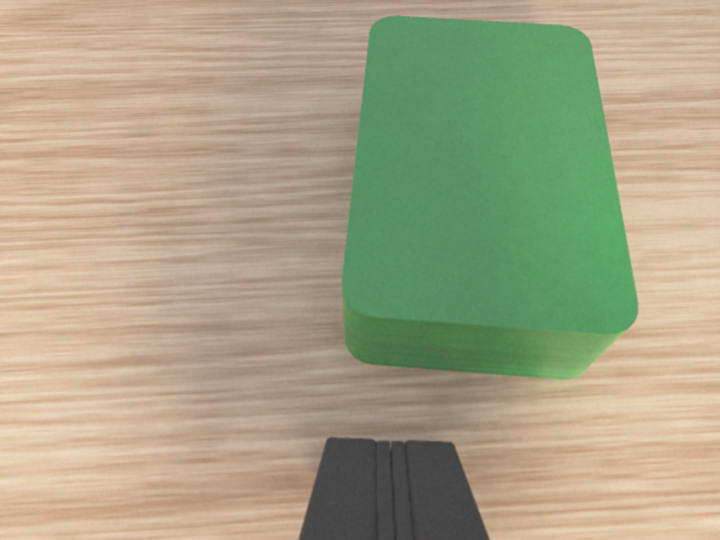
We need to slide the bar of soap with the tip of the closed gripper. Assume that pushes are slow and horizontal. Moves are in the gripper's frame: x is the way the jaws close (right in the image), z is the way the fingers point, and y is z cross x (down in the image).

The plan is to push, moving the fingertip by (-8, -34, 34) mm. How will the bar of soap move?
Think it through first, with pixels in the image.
The push goes from (388, 485) to (354, 252).
In the image, it goes mostly up.
The center of mass is at (473, 182). Projected to the push's height, it's at (470, 192).
The push's line passes left of the center of mass.
Pushing up, left of the center of mass, turns it clockwise.
Answer: It slides, and turns clockwise by about 15° (seen from above).

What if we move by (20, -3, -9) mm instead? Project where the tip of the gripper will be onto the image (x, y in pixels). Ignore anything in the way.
(514, 510)

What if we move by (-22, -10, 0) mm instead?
(265, 432)
